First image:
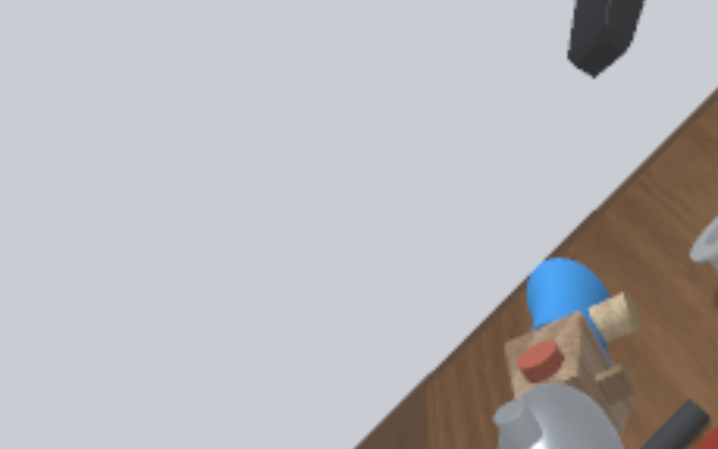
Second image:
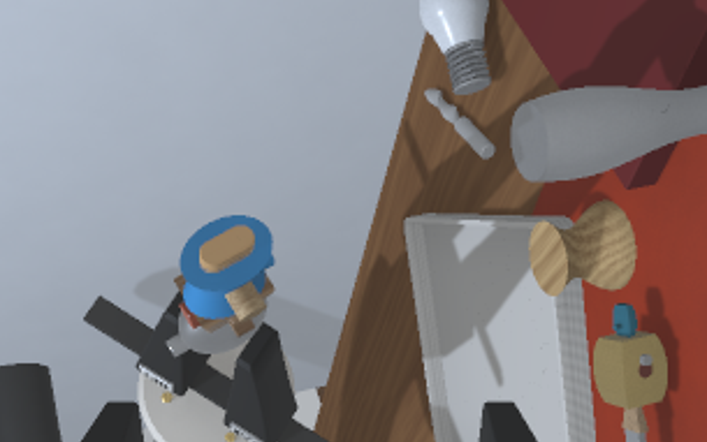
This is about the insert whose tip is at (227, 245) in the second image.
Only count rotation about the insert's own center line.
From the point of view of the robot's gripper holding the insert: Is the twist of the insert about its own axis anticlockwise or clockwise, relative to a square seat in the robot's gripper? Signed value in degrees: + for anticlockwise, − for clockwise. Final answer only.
+26
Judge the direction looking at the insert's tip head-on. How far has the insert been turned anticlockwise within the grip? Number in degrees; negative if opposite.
-26
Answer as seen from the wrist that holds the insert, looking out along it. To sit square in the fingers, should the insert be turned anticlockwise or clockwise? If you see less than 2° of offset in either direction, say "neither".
Clockwise
